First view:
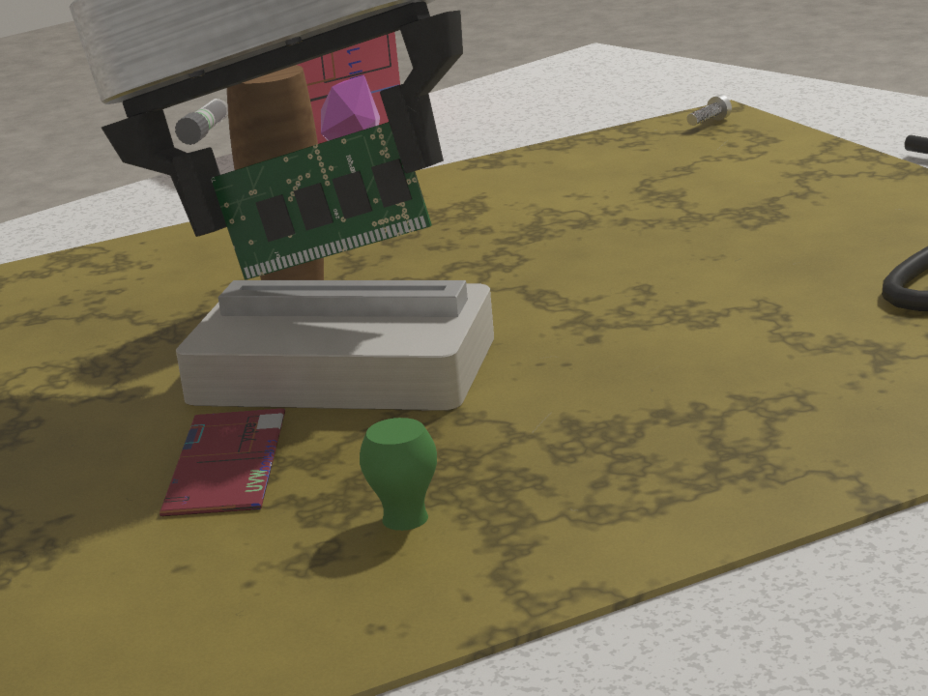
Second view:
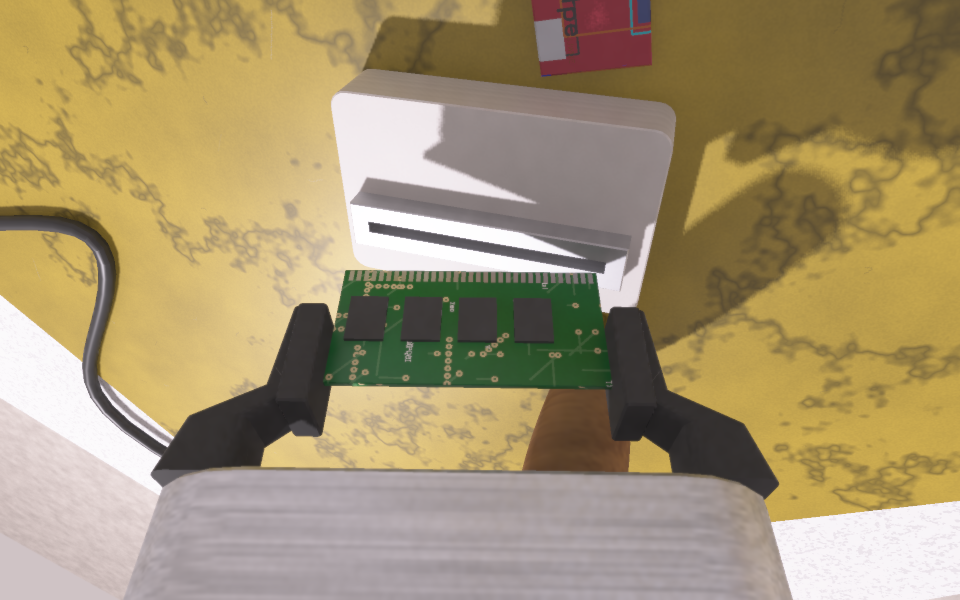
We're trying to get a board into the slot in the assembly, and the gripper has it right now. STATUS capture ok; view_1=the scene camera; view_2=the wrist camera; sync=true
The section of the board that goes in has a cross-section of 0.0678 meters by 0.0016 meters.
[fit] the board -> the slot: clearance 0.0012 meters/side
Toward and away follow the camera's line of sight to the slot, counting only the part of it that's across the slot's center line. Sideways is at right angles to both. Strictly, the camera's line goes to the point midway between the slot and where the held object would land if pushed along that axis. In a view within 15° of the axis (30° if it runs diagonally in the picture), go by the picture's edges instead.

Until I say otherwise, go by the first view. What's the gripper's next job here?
Tilt the board's rear end 11° right and 16° towards the camera, pivoting on its leading end. Then slide it straight in.
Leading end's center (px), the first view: (336, 253)
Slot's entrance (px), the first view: (341, 288)
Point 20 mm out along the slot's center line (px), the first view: (334, 230)
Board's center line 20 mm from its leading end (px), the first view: (317, 194)
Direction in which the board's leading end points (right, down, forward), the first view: [0.30, 0.94, 0.14]
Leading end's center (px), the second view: (470, 272)
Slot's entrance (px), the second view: (481, 246)
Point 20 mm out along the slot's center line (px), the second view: (460, 289)
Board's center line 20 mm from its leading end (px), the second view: (468, 332)
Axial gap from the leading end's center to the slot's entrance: 12 mm
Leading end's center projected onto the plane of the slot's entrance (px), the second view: (482, 248)
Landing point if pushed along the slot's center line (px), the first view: (340, 287)
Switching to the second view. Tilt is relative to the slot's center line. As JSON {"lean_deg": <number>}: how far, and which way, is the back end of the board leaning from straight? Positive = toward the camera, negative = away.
{"lean_deg": -5}
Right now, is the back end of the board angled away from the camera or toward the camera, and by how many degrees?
Away from the camera, 5 degrees
